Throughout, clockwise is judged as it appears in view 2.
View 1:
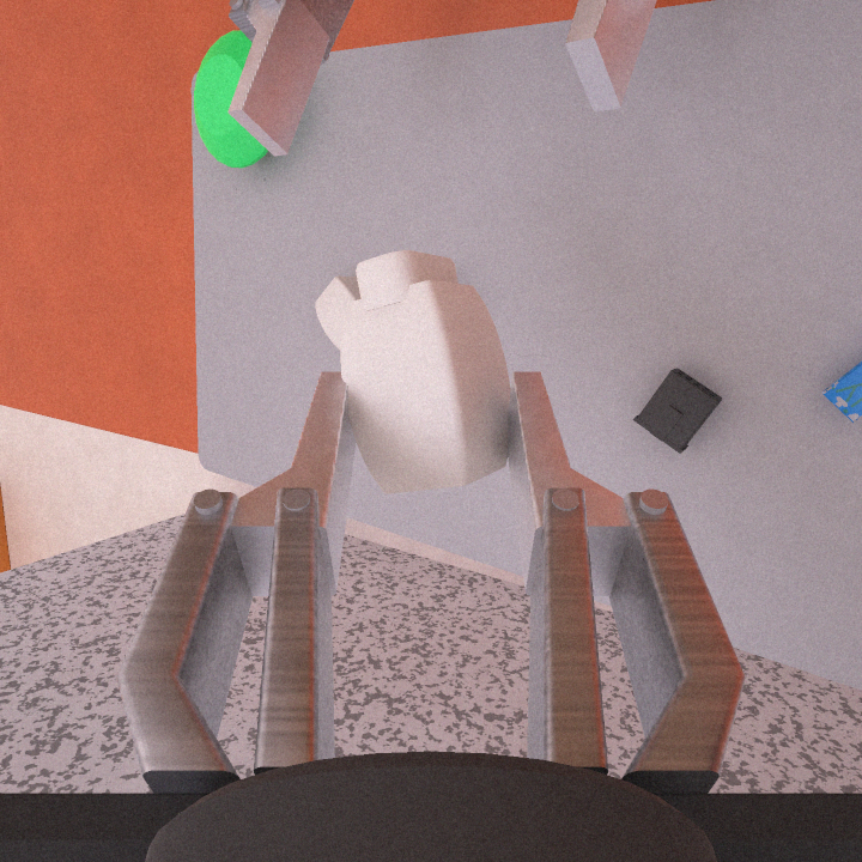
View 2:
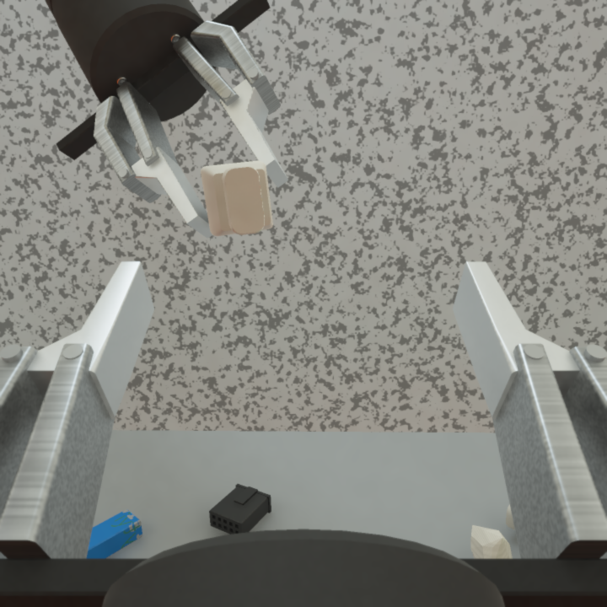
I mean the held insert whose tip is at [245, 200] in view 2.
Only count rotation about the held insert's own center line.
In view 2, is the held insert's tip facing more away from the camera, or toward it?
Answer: toward
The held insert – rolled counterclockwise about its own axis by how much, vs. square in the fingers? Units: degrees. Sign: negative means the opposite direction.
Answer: -29
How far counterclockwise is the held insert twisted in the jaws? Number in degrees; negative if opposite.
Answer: -29
